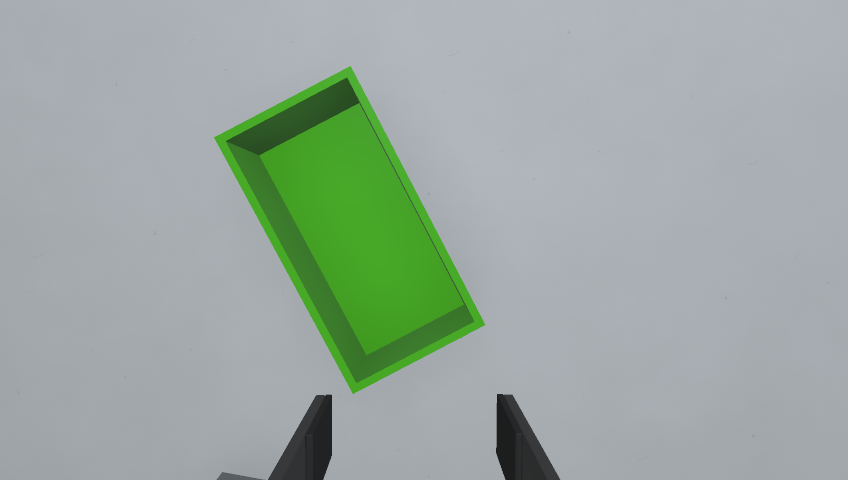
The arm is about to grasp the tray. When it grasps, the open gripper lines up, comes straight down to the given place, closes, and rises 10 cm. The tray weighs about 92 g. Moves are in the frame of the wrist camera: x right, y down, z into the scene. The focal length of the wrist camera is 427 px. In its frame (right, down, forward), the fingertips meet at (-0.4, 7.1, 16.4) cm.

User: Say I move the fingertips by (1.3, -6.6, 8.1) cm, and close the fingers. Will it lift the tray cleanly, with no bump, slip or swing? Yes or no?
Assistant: Yes
